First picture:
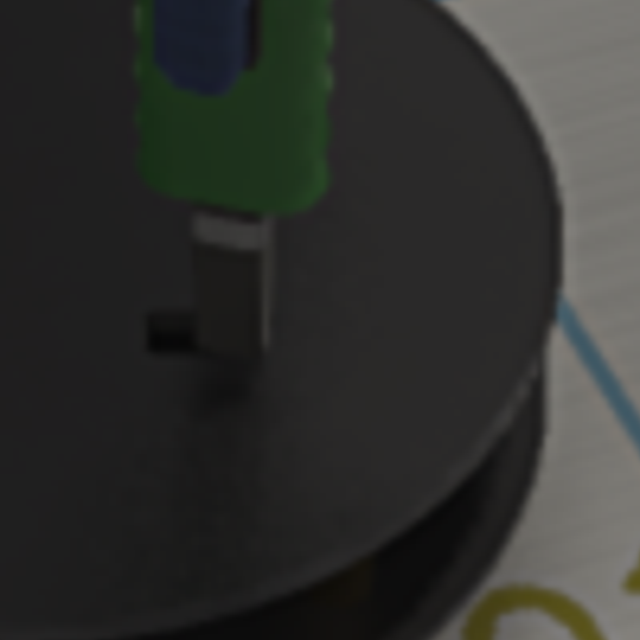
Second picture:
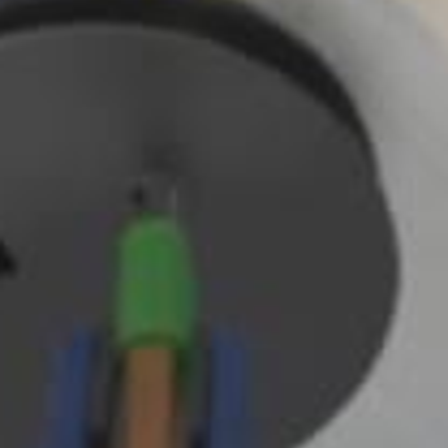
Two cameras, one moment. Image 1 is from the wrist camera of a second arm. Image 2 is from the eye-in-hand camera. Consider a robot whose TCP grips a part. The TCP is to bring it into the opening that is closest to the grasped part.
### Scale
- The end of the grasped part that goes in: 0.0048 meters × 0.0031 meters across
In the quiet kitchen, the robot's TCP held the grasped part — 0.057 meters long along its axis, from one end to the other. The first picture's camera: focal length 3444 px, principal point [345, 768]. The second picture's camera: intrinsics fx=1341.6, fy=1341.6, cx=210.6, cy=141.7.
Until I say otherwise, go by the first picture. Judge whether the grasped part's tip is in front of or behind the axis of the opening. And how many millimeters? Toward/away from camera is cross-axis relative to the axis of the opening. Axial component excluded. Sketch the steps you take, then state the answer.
The first picture: tip at [232, 338], opening at [183, 332]
The second picture: tip at [160, 186], opening at [153, 205]
Let g be the gap along the axis, d the offset away from the first picture's camera, and s the offset to the right in the first picture
s ≈ 3.4 mm
In the first picture it looks -0.4 mm out along the axis: 0.69 g + 0.72 d - 0.01 s = -0.4
In the second picture it looks 0.9 mm across the axis (right is positive): -0.92 d - 0.38 s = 0.9
Solving: g = 2.0 mm, d = -2.4 mm
=> in front, 2.4 mm
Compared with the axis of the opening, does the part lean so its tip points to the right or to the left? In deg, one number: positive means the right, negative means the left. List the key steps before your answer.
Tip at [232, 338]
20 mm back along its center line: [233, 114]
If it were straight, that would be at [232, 120]
The difference has a component of 0.8 px to the right
At about 15.72 px/mm, that's 0.8 / 15.72 = 0.1 mm
Its rear end leans asin(0.1 / 20) = 0° that way
=> 0
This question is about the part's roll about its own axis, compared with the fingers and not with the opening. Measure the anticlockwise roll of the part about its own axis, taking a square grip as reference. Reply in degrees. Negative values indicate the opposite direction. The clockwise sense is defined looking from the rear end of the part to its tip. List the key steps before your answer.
Across its tip, its midline runs from [198, 332] to [266, 345]
Square in the fingers, that would run from [199, 329] to [265, 347]
So it's rolled about 6° anticlockwise
=> 6
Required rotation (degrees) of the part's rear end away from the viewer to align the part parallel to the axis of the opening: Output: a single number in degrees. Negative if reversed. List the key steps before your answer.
If it were straight, the part would be seen about 44° from end-on
It's seen about 45° from end-on
Its rear end leans 45 - 44 = 1° away from the viewer, so its tip points toward the viewer
=> -1
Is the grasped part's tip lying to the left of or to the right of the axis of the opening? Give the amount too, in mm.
right, 3.4 mm
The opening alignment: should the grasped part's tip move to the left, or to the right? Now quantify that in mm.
left, 3.4 mm
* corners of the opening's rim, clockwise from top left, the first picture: [143, 313], [222, 313], [223, 352], [143, 353]
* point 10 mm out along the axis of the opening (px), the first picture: [181, 228]
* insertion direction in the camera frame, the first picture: [-0.03, 0.59, 0.80]
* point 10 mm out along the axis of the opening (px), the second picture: [154, 255]
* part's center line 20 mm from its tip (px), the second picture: [158, 293]
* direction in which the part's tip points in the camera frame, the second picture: [-0.02, -0.54, 0.84]
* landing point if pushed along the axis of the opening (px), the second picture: [160, 177]
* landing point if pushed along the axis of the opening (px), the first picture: [232, 357]
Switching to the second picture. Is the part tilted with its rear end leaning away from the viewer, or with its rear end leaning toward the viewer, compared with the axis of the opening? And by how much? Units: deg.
0 degrees
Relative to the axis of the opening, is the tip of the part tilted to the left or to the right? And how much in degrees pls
right, 1 degree
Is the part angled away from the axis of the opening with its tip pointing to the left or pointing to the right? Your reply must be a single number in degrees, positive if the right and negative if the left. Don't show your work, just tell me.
1
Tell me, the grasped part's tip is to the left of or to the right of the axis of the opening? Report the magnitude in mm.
right, 0.9 mm
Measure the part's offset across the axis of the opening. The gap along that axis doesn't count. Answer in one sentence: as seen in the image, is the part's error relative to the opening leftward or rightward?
Its error is rightward.
